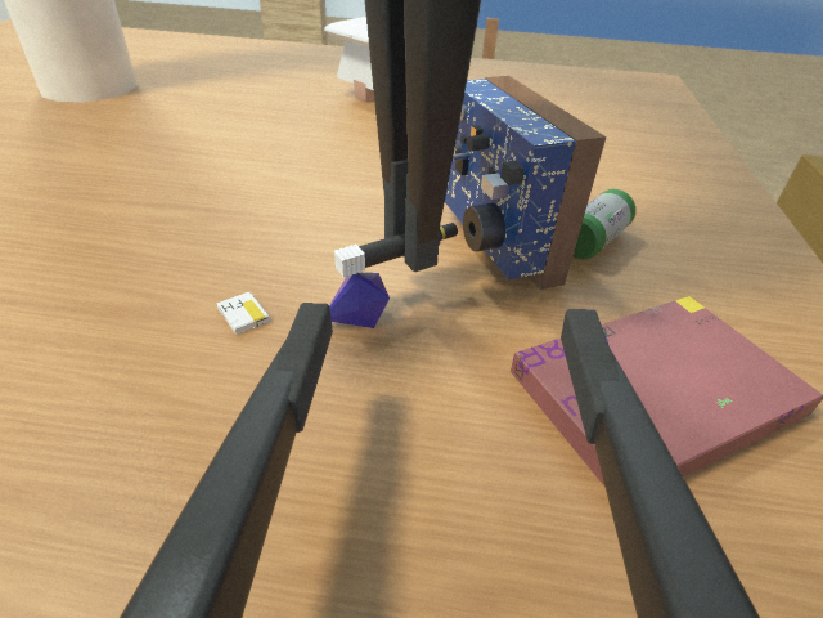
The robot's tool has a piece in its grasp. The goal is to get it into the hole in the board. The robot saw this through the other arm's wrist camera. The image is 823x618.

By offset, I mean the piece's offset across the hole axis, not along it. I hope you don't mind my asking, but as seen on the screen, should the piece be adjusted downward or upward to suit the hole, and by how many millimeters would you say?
Downward, 1 mm

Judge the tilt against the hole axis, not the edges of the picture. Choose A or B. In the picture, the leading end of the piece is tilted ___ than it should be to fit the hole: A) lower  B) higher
B

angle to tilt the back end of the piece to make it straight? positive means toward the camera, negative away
-9°

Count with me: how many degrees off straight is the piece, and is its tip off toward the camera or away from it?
9 degrees, away from the camera.

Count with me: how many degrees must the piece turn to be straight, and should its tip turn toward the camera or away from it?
9 degrees, toward the camera.
